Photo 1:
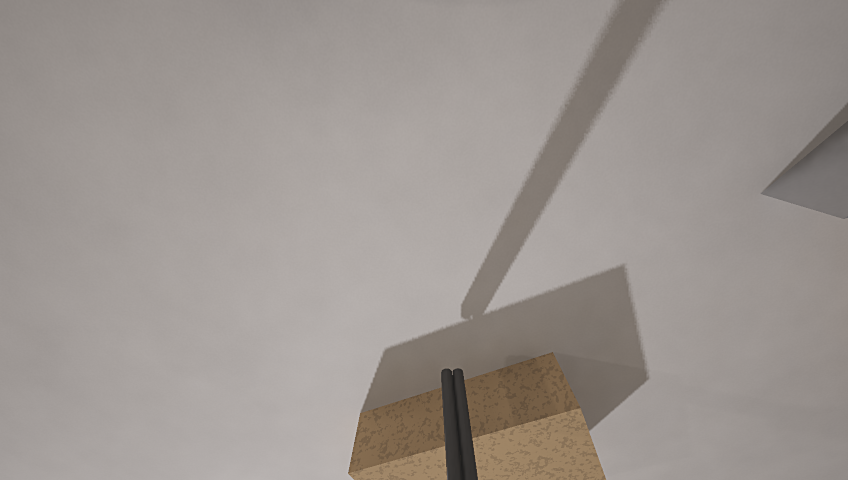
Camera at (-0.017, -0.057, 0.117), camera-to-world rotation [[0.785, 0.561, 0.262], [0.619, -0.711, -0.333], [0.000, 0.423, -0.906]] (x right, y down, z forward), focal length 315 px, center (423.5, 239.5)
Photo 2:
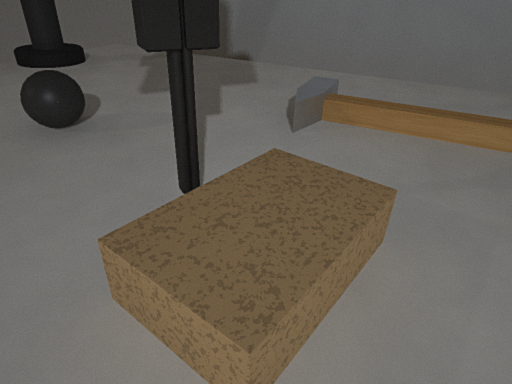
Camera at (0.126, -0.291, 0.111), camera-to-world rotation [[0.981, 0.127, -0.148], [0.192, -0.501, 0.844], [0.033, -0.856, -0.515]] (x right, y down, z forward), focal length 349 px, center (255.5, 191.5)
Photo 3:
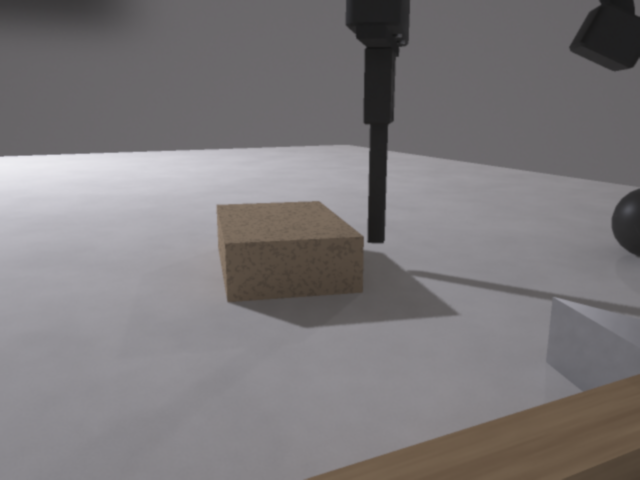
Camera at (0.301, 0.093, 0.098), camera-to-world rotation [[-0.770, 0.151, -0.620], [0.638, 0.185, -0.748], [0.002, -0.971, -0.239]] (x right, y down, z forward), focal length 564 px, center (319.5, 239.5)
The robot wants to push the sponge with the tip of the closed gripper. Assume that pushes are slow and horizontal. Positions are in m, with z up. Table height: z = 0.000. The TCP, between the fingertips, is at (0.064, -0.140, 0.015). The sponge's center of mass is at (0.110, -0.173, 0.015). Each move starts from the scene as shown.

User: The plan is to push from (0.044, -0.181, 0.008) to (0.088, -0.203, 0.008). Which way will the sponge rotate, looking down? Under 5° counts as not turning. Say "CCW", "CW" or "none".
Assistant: CCW

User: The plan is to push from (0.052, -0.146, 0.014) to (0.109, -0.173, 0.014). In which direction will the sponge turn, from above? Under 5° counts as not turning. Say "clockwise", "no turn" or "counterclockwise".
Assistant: no turn

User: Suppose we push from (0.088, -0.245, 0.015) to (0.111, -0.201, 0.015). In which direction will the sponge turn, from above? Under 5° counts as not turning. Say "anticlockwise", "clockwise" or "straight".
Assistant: anticlockwise

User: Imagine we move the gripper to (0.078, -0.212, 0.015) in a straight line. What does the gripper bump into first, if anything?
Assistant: The sponge

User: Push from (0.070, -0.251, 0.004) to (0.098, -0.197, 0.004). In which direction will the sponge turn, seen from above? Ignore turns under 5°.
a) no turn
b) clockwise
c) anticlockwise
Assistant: a

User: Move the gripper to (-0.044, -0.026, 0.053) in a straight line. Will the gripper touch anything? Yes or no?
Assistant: No
